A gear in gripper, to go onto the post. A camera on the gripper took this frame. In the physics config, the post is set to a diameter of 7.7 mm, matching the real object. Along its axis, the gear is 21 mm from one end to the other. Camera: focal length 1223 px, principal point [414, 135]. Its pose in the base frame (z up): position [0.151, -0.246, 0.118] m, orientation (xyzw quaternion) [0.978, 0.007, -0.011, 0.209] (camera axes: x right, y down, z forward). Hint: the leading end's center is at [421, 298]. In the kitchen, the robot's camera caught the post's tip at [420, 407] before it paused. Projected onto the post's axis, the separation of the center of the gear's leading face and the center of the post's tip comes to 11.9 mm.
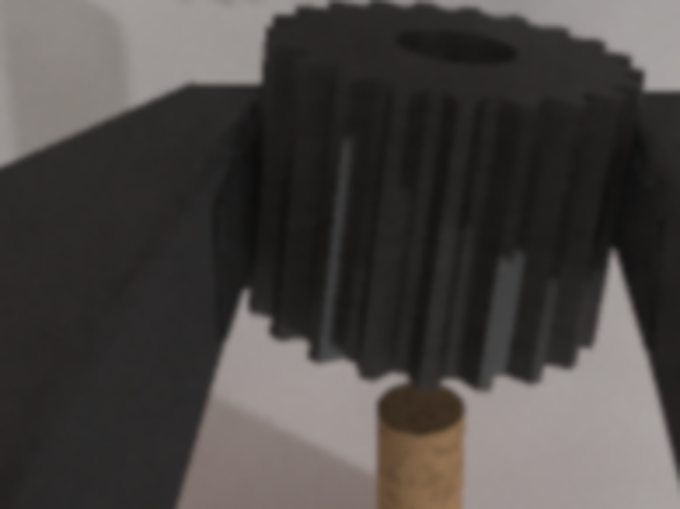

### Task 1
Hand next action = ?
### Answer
Tilt the gear's tail end 7 deg left and 5 deg towards the camera, pivoting on its leading end. Shift the gear 1.5 mm away from the camera. Then guide it straight on.

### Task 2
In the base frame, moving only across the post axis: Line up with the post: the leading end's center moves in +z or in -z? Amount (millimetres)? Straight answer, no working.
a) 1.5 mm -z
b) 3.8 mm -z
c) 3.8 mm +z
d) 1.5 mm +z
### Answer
a

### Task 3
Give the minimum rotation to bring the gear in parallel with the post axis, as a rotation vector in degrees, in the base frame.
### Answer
[5, 0, 6]

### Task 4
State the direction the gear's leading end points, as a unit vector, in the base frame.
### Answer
[-0.11, -0.99, 0.10]
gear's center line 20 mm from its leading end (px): [453, 63]
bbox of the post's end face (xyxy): [376, 381, 464, 435]
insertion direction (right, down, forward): [-0.01, 0.91, 0.41]
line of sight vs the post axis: 53 deg
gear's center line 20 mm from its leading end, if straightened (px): [423, 69]
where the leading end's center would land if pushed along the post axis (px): [419, 418]
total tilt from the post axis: 8 deg
